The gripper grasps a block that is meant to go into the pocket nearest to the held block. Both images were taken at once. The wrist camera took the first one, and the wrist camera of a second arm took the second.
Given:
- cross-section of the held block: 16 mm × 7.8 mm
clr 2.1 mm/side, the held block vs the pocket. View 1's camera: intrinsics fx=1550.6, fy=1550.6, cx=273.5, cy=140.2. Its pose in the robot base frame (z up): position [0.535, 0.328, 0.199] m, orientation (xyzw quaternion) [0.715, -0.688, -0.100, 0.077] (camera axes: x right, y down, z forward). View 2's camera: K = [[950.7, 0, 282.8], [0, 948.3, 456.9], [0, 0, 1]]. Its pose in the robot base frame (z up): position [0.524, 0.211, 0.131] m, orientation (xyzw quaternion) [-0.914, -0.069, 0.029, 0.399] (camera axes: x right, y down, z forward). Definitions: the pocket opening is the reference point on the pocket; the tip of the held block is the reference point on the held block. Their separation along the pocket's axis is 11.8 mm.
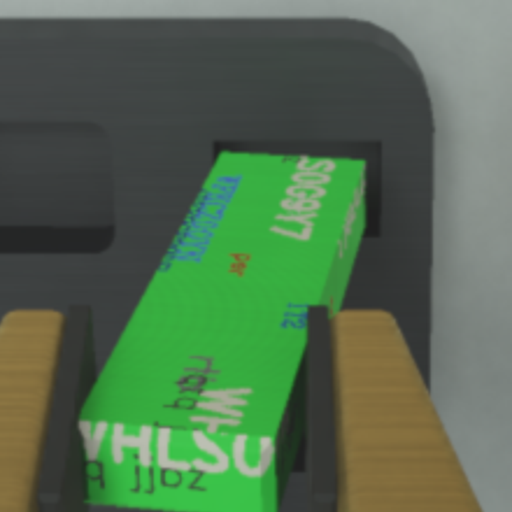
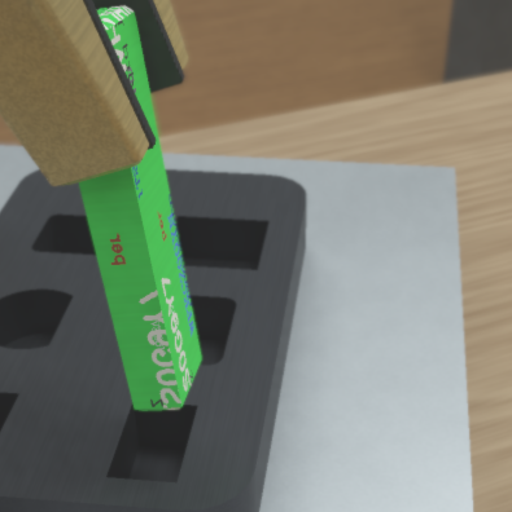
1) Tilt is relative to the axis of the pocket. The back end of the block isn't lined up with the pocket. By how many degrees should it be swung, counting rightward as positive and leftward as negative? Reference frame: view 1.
+7.7°
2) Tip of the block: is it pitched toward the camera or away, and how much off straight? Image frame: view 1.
Toward, 8.9°
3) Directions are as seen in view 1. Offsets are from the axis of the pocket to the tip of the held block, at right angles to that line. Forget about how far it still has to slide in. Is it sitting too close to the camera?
Yes
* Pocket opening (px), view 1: [297, 189]
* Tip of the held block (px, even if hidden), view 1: [294, 185]
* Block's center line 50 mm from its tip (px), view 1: [192, 431]
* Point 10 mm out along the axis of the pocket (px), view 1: [295, 213]
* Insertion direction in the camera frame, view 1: [0.04, -0.25, 0.97]
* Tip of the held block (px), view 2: [170, 388]
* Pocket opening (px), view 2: [153, 439]
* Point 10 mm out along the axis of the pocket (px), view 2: [148, 395]
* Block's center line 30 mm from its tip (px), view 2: [132, 211]
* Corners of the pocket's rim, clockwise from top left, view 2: [133, 400], [197, 405], [176, 482], [106, 477]
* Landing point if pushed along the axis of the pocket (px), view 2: [175, 441]
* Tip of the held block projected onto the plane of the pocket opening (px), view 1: [296, 157]
